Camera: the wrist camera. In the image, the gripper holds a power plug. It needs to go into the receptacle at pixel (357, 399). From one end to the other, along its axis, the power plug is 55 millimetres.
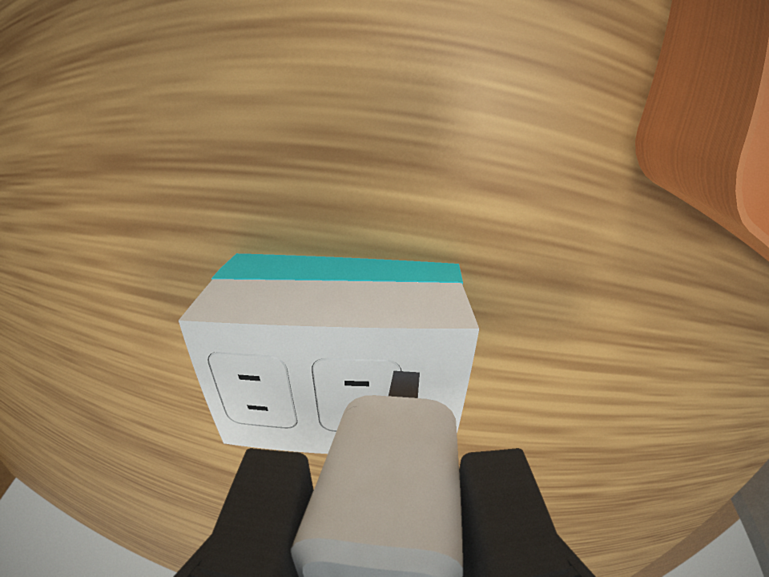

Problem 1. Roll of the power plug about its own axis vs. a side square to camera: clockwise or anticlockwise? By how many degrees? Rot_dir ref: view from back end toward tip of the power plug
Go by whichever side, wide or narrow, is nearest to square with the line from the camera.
anticlockwise, 4°
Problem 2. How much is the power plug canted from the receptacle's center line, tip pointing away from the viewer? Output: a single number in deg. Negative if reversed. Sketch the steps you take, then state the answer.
If it were straight, the power plug would be seen about 45° from end-on
It's seen about 33° from end-on
Its back end leans 45 - 33 = 12° toward the viewer, so its tip points away from the viewer
So: 12
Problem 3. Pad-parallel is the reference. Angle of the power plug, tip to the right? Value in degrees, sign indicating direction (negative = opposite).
7
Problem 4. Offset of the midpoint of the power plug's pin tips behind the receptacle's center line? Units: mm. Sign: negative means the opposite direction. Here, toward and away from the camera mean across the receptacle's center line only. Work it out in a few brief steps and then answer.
Tip at (405, 395), receptacle at (357, 399)
Gap along the axis ≈ 9.5 mm
Pushed straight in, it lands at (404, 370)
Its miss has a component of 29.9 px toward the viewer
Scale that way ≈ 2.59 px/mm
Offset = 29.9 / 2.59 = 11.5 mm
So: -11.5
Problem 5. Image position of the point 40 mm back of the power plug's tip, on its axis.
(386, 525)
